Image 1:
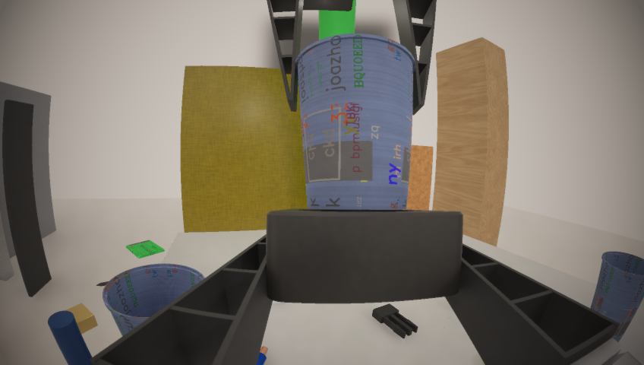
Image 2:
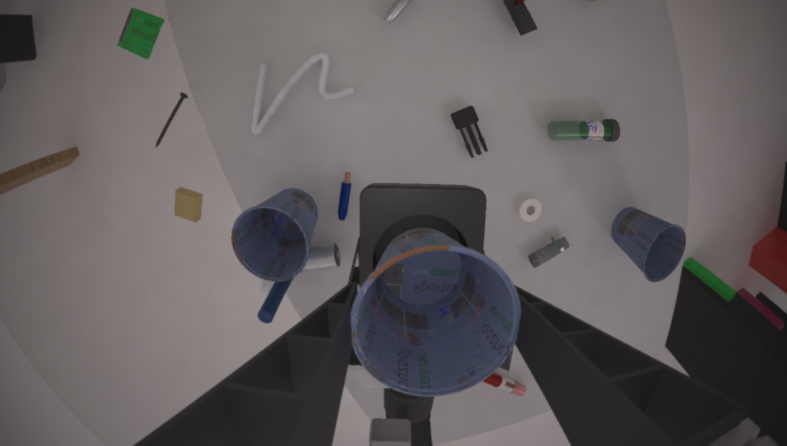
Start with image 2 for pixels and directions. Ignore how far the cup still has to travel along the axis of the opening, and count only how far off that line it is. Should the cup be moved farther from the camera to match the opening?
No
